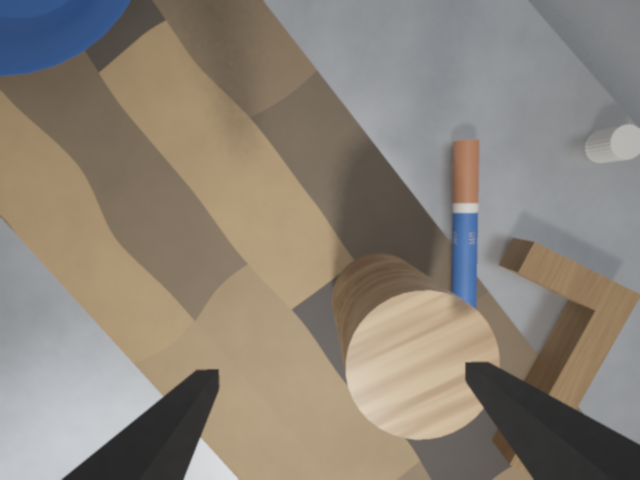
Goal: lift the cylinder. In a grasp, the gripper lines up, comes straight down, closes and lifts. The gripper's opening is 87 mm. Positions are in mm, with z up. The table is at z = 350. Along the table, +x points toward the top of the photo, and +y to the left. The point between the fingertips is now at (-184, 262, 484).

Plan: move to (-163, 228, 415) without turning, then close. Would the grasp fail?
Yes.

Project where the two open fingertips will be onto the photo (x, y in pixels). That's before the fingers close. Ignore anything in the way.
(314, 278) and (480, 274)

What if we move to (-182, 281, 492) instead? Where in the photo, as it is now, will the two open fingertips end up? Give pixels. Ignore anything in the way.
(156, 384) and (418, 377)

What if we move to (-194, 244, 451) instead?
(278, 365) and (475, 359)

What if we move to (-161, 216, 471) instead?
(347, 302) and (573, 296)

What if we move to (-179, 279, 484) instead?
(171, 363) and (419, 356)

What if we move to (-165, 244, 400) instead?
(285, 277) and (440, 273)

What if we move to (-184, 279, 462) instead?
(189, 354) and (403, 348)

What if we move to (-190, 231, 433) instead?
(308, 341) and (487, 336)

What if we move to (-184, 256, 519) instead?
(213, 436) and (536, 426)
